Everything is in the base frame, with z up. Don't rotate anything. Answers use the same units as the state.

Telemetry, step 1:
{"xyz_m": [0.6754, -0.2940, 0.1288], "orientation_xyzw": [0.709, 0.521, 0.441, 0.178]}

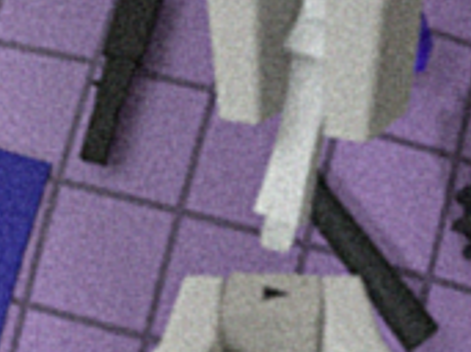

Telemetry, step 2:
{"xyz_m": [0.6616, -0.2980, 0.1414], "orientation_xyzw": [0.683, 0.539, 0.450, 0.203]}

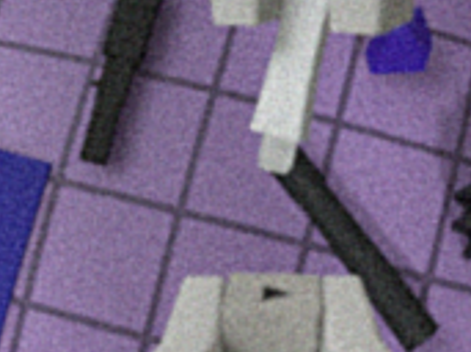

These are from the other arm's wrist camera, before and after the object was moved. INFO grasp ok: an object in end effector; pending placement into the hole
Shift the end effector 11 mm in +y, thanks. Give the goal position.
[0.6616, -0.2870, 0.1414]

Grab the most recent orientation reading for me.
[0.683, 0.539, 0.450, 0.203]
